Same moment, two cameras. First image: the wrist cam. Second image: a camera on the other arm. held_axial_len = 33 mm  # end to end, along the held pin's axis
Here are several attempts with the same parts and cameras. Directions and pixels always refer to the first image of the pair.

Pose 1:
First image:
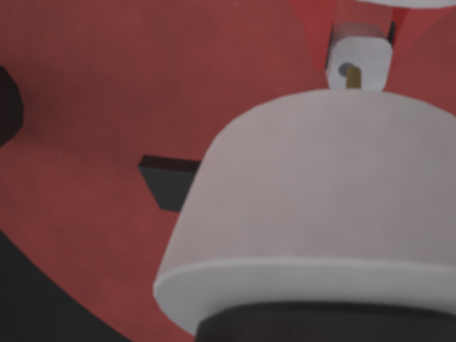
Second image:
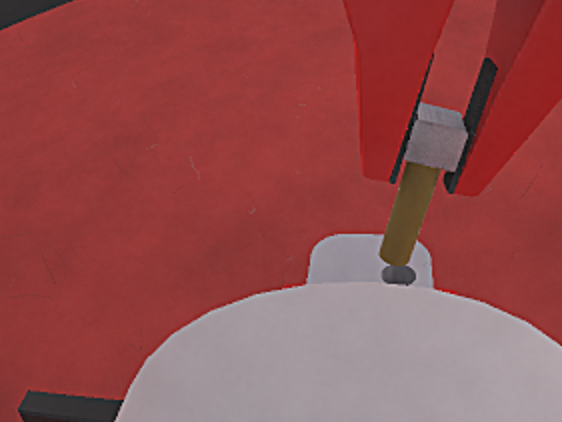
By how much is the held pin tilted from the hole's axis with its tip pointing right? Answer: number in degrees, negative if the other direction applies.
+12
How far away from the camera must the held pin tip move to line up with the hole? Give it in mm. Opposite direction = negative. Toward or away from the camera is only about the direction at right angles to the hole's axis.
+2.6

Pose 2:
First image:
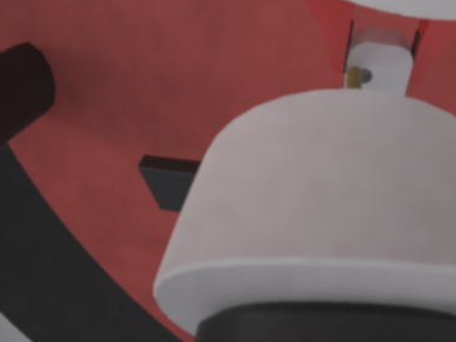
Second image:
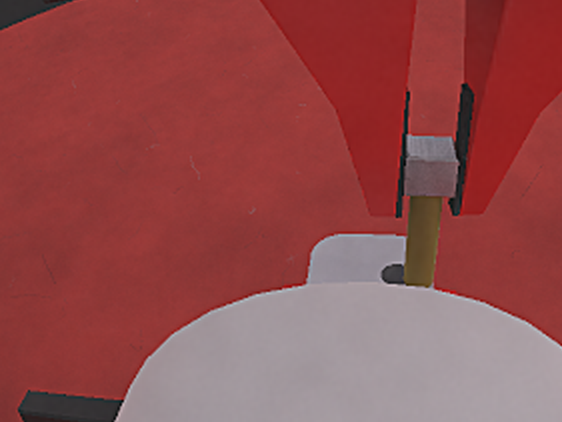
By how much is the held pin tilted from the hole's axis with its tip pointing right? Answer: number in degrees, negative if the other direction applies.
0
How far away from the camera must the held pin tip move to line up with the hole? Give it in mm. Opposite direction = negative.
+2.0
